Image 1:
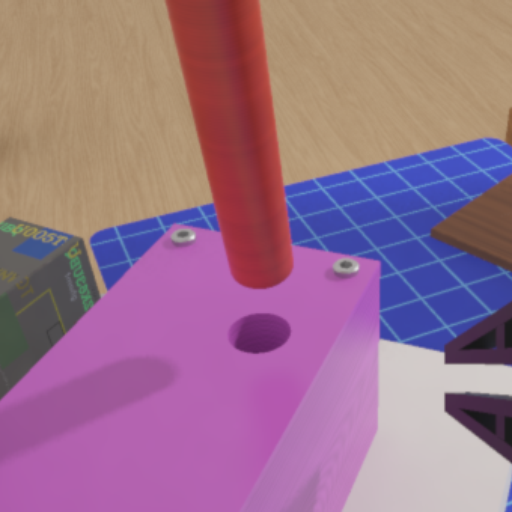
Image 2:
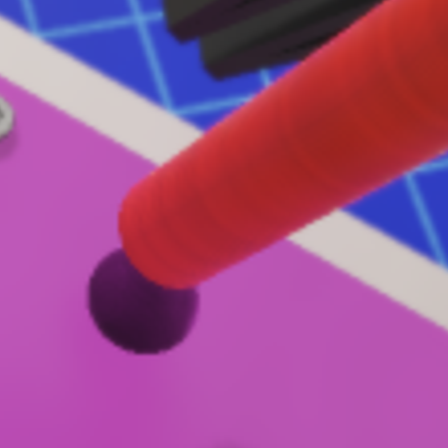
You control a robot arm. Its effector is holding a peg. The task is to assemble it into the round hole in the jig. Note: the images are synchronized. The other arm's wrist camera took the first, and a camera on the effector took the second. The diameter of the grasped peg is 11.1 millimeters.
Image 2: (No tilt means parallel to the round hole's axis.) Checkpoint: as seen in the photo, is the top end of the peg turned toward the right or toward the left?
right

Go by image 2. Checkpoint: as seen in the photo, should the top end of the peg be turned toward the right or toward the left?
left

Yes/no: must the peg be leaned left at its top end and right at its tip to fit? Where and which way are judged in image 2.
yes

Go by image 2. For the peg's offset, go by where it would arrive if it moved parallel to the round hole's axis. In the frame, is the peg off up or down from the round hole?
up

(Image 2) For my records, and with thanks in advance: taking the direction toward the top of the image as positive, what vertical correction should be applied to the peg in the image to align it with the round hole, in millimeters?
-1.9 mm

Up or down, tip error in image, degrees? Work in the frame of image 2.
Up 3°

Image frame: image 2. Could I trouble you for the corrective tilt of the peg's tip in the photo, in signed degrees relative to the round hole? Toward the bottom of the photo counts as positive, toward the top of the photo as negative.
+3°
